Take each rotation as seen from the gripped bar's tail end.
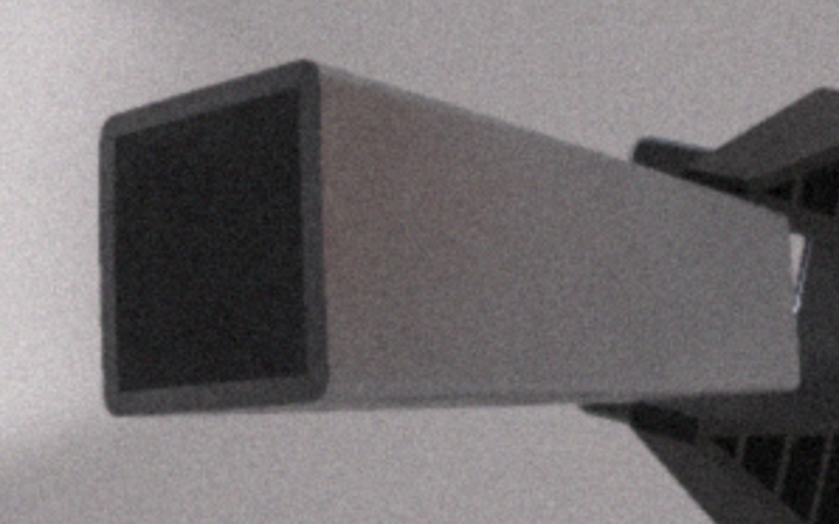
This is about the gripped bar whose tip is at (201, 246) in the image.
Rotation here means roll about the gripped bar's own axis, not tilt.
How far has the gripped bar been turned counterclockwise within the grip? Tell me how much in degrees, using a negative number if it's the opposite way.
-17
